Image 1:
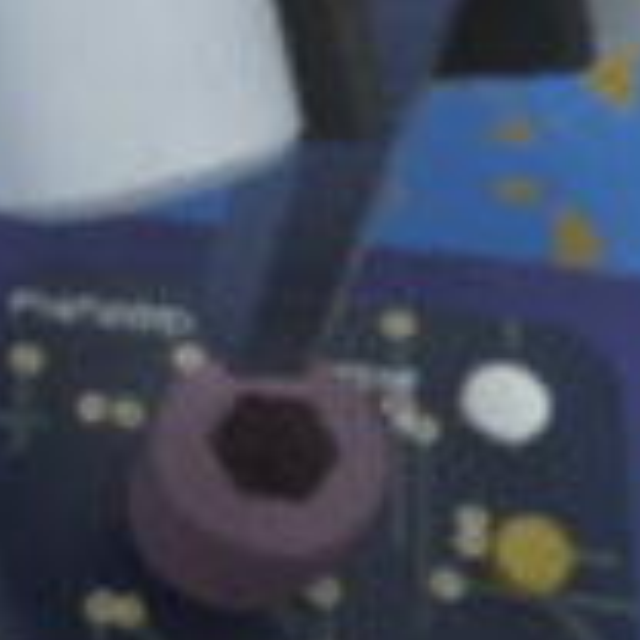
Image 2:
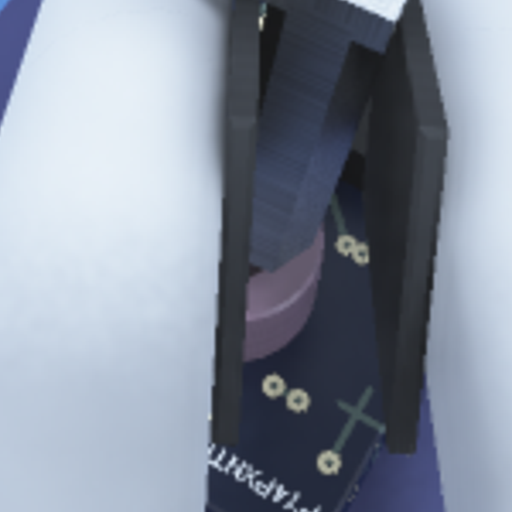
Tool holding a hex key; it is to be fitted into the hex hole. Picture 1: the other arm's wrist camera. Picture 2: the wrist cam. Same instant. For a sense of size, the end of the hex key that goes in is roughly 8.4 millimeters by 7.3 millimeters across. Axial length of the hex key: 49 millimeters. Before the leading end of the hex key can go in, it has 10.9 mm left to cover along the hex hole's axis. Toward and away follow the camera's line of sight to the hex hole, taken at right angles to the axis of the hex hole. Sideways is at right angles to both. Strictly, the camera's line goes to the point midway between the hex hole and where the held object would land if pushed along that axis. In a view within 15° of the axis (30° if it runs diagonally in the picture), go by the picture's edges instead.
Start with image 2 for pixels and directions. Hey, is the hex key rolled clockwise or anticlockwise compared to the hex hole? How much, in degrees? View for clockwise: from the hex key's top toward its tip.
anticlockwise, 7°
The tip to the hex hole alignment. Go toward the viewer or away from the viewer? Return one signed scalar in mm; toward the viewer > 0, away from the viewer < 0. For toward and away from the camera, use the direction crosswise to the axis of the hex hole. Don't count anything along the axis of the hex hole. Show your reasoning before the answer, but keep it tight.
Image 2: tip at [265, 226], hex hole at [238, 235]
Image 1: tip at [260, 332], hex hole at [274, 445]
Let g be the gap along the axis, d the offset away from image 2's camera, and s the offset to the right in image 2
s ≈ 2.3 mm
In image 2 it looks 0.9 mm out along the axis: 0.39 g + 0.92 d - 0.02 s = 0.9
In image 1 it looks 5.6 mm out along the axis: 0.48 g - 0.55 d - 0.68 s = 5.6
Solving: g = 10.8 mm, d = -3.6 mm
Answer: -3.6
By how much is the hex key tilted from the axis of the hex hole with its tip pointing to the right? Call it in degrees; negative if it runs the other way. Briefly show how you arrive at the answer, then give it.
Tip at [265, 226]
30 mm back along its center line: [313, 68]
If it were straight, that would be at [284, 50]
The difference has a component of 31.2 px to the right
At about 14.79 px/mm, that's 31.2 / 14.79 = 2.1 mm
Its top leans asin(2.1 / 30) = 4° that way, so its tip points to the left
Answer: -4
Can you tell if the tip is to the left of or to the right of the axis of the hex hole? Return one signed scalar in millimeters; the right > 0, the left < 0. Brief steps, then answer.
Tip at [265, 226], hex hole at [238, 235]
Gap along the axis ≈ 10.9 mm
Pushed straight in, it lands at [260, 275]
Its miss has a component of 25.6 px to the right
Scale that way ≈ 11.28 px/mm
Offset = 25.6 / 11.28 = 2.3 mm
Answer: 2.3
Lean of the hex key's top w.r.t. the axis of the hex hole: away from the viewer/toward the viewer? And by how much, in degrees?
toward, 2°
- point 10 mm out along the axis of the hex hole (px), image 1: [314, 377]
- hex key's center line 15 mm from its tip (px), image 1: [305, 197]
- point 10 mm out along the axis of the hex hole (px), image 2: [241, 189]
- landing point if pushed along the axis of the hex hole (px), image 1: [221, 410]
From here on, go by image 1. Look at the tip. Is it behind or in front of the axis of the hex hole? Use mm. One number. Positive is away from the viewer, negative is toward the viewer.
0.6
